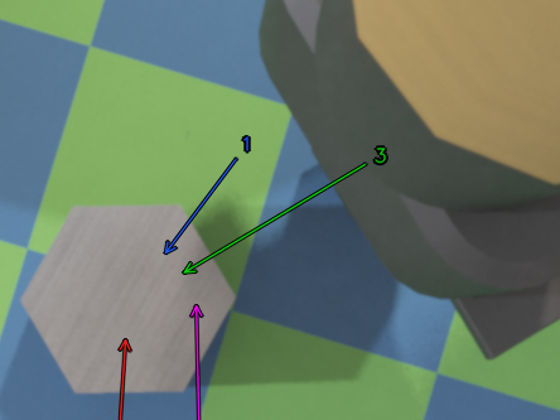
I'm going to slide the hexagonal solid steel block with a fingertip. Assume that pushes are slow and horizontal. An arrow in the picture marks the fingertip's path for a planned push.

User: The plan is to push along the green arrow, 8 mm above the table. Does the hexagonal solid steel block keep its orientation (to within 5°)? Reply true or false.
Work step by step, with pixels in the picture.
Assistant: The push goes from [365, 164] to [184, 272].
In the picture, it goes mostly left.
The center of mass is at [130, 300].
The push's line passes through the center of mass.
Pushing left, through the center of mass, slides it with almost no turn.
Answer: true
